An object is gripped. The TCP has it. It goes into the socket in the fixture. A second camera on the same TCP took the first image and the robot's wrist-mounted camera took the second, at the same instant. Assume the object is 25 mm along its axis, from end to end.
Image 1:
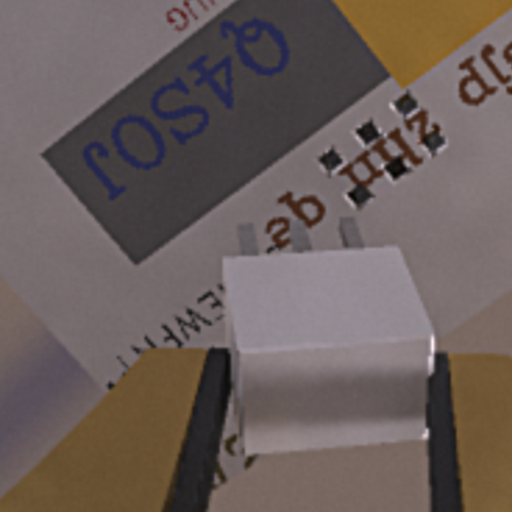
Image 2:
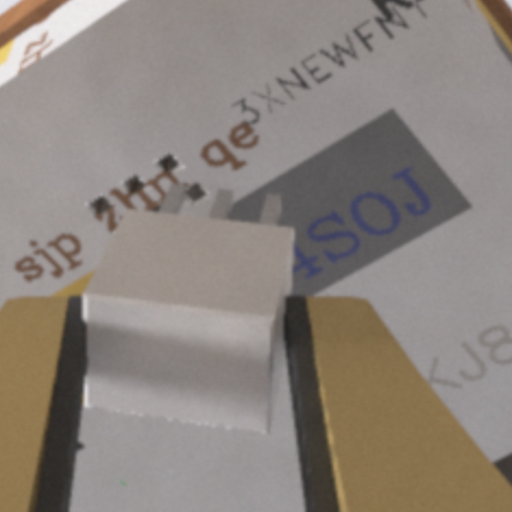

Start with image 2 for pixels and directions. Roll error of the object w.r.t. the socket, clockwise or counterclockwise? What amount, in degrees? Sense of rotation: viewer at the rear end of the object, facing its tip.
Clockwise, 37.6°
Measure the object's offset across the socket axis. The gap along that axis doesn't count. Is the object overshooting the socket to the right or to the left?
right
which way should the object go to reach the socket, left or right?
left
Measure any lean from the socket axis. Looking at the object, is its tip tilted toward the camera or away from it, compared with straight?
away
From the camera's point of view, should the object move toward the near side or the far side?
Toward the far side.
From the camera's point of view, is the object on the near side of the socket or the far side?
The near side.
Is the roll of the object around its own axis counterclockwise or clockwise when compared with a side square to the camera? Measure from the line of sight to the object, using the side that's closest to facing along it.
Counterclockwise
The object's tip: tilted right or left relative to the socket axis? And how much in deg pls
Right, 9.2°
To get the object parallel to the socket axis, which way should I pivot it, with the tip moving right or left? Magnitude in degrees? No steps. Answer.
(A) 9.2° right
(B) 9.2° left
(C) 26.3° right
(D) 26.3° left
B
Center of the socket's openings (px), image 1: (382, 151)
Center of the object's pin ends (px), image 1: (296, 249)
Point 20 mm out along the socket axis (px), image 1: (393, 212)
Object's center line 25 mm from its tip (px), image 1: (336, 396)
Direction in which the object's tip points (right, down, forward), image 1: [-0.15, -0.38, 0.91]
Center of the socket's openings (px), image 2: (147, 200)
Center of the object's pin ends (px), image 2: (225, 217)
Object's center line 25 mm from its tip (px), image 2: (176, 363)
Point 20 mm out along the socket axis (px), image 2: (132, 323)
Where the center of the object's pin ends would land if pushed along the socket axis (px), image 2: (226, 153)
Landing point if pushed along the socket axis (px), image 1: (298, 211)
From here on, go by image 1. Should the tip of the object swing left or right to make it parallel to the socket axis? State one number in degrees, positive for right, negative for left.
8.1
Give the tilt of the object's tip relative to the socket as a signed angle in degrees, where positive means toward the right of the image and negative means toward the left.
-8.1°
